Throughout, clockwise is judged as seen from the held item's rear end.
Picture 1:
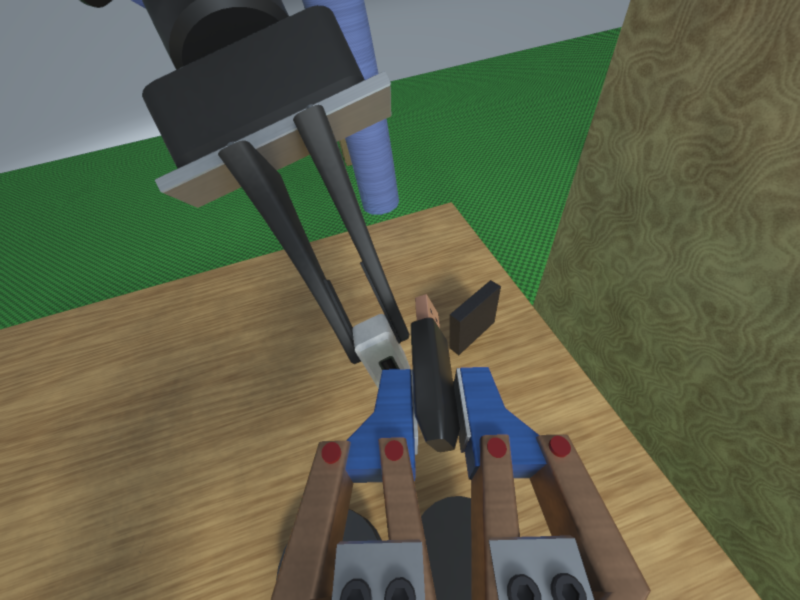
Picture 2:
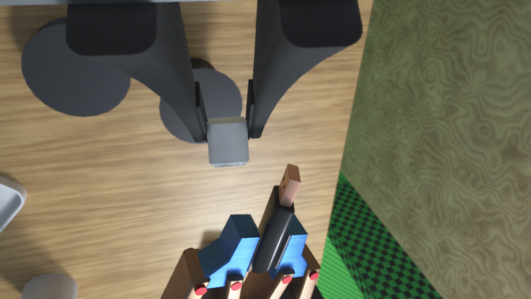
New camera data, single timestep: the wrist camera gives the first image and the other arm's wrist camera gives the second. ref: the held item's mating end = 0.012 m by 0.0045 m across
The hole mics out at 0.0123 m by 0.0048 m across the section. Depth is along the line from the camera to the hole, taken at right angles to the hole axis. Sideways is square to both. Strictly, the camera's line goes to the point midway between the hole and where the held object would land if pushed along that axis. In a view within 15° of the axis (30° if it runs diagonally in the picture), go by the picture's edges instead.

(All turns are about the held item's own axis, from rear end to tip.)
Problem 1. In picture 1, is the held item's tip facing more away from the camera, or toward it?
away
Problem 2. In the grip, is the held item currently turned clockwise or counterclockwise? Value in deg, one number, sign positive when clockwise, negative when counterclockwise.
-23.4
